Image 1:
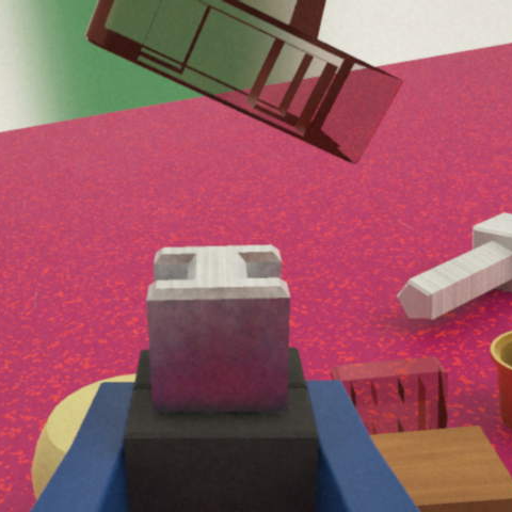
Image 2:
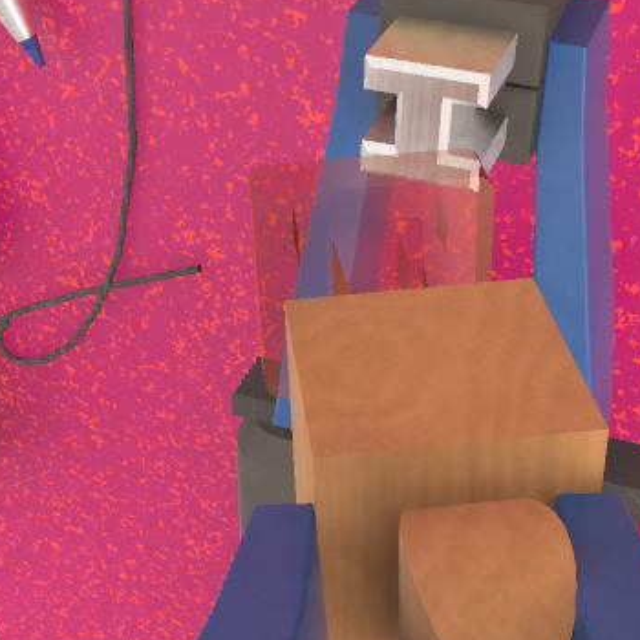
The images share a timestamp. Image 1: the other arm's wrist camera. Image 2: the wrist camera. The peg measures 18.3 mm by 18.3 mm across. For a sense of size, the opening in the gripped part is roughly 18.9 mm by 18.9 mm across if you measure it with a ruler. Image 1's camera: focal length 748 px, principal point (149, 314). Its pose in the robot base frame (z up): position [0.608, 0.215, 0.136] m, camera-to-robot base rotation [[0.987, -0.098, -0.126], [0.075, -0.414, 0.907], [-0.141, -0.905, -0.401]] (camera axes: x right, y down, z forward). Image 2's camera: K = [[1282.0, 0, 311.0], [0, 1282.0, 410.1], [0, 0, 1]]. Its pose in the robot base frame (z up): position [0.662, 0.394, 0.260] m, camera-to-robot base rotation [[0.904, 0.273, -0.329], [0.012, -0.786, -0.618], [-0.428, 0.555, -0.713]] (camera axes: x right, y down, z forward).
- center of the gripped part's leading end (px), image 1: (215, 87)
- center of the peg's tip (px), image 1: (217, 265)
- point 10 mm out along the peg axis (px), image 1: (215, 194)
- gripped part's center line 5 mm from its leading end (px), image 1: (235, 45)
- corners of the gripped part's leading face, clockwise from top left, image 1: (81, 39), (104, 26), (307, 121), (362, 168)
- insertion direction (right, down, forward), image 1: [0.05, 0.91, 0.41]
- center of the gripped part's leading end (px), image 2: (365, 259)
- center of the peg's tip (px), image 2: (420, 128)
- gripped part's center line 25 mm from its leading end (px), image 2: (396, 361)
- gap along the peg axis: 25 mm
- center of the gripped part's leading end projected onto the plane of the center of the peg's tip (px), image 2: (418, 178)
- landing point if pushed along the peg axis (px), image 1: (218, 287)

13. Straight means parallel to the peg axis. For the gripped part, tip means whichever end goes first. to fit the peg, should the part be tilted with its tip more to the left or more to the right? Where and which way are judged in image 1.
right

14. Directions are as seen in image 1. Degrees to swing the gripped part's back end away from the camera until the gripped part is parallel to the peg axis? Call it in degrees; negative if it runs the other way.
-3

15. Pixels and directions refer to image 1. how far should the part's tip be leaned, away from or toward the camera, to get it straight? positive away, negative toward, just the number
+3°

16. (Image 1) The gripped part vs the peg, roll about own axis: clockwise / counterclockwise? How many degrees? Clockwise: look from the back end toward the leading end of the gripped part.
3° counterclockwise

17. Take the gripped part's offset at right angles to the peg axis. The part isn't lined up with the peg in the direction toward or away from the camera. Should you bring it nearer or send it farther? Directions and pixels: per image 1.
Farther

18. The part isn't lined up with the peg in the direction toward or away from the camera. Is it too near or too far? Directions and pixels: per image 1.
Too near
